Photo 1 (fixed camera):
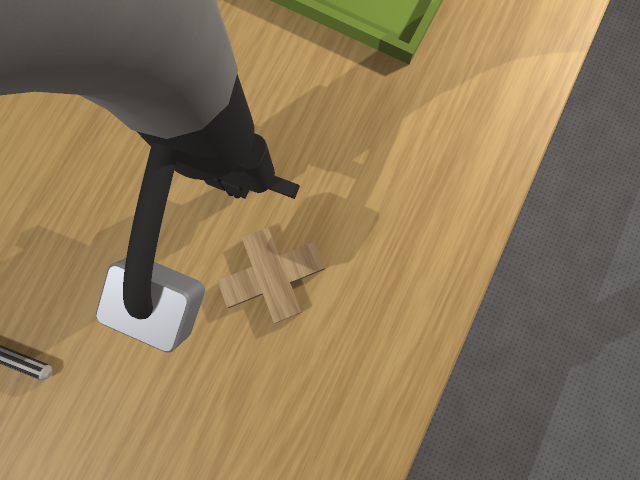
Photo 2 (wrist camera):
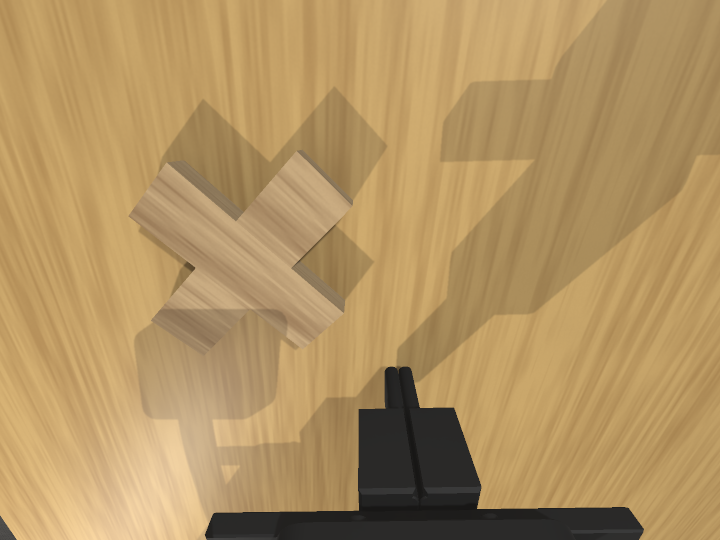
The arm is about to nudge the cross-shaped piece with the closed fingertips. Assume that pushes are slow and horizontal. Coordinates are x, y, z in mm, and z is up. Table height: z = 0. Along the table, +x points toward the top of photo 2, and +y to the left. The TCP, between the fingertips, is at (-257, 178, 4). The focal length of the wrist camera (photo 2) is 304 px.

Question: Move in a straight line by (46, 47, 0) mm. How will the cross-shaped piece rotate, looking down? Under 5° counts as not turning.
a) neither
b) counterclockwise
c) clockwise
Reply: a
